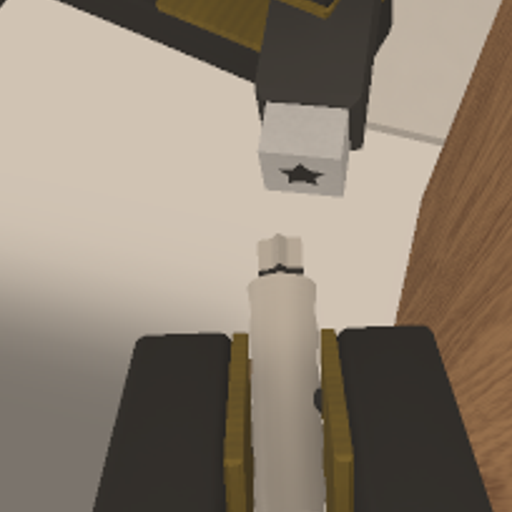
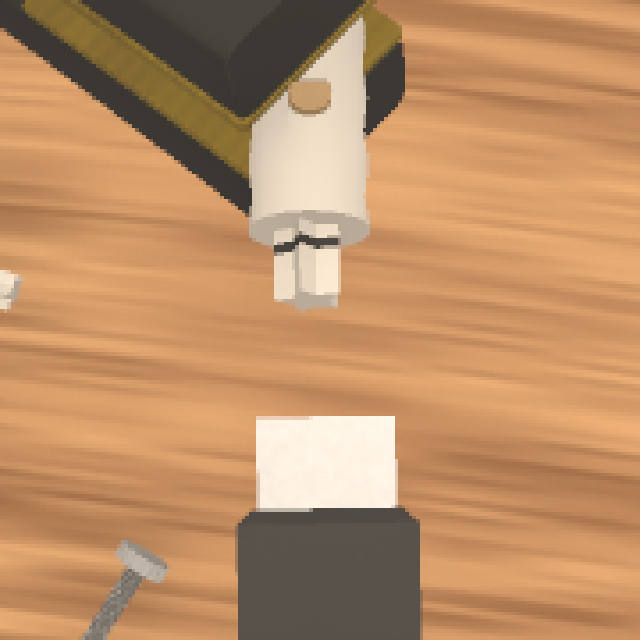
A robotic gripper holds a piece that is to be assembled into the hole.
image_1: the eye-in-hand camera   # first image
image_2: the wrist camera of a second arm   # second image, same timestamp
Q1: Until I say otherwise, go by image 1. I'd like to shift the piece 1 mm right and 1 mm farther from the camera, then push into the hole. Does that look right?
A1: Not yet. Swing the piece's tail end 10.1° left, pivoting on its leading end. Roll it 2.3° clockwise, as seen from its tail end. Then make that move, and push it straight in.
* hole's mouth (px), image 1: (301, 175)
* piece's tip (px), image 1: (280, 241)
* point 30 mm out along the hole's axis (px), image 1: (265, 415)
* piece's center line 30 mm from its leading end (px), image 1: (290, 497)
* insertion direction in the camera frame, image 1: [0.14, -0.93, 0.33]
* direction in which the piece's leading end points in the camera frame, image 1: [-0.04, -0.94, 0.34]
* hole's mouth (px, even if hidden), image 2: (325, 423)
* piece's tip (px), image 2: (310, 300)
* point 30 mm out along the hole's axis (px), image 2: (317, 51)
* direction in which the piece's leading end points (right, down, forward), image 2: [0.02, 0.99, -0.17]
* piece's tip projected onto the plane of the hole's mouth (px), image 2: (312, 422)
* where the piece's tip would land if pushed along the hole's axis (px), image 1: (291, 170)
